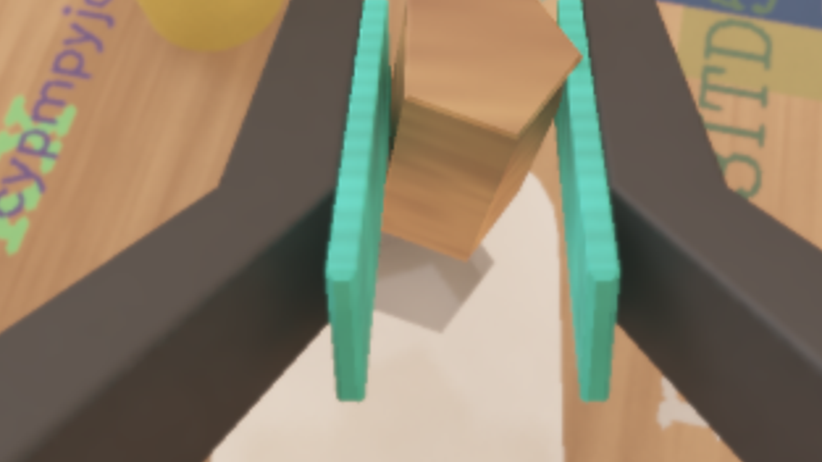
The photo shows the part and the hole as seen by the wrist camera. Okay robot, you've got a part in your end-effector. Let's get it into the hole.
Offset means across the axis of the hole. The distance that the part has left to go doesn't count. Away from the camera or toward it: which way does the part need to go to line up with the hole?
away
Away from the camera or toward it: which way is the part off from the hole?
toward
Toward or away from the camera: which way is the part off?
Toward the camera
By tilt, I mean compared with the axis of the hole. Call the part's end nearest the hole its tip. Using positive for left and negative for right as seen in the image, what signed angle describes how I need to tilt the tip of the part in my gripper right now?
-8°
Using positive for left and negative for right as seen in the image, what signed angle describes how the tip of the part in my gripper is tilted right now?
8°
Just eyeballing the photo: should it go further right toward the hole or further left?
It should go further left.
